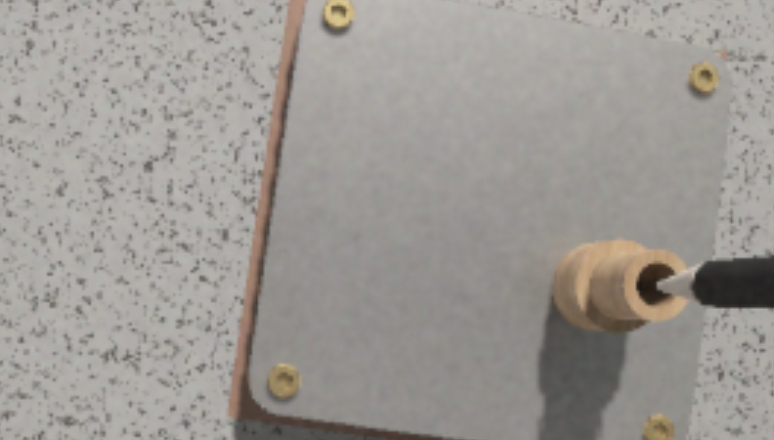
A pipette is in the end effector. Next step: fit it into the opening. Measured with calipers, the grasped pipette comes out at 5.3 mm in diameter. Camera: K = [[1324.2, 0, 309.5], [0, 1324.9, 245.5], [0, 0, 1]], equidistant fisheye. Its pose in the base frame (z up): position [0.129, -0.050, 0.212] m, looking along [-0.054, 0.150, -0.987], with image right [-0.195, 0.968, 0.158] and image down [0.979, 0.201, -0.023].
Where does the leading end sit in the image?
(660, 285)
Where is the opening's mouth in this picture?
(657, 285)
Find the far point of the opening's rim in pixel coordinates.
(678, 284)
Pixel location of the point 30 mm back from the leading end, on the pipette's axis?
(762, 282)
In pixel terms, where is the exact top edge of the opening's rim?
(657, 262)
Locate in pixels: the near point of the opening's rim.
(636, 285)
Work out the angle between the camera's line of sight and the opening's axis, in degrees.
19°
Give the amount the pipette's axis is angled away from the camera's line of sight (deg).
22°
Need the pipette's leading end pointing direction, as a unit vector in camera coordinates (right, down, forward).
[-0.11, 0.04, 0.99]
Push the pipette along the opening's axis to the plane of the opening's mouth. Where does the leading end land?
(638, 286)
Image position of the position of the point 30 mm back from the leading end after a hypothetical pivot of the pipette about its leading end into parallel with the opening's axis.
(750, 283)
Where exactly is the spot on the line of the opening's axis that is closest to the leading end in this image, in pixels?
(680, 284)
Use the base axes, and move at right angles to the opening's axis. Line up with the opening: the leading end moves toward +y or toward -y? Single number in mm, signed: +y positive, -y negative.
2.7
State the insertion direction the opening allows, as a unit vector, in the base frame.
[0.00, 0.09, -1.00]
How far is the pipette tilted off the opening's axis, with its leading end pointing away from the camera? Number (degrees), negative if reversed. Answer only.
-3
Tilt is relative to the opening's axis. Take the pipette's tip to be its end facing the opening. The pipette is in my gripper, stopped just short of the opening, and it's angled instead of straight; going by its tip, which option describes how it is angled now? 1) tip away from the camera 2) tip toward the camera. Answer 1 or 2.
2
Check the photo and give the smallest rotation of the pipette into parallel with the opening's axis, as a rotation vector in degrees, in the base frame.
[3, 1, 0]
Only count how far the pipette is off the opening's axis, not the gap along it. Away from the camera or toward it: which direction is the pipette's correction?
Away from the camera.
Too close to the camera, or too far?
Too close.
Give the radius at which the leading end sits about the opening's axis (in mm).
2.8 mm
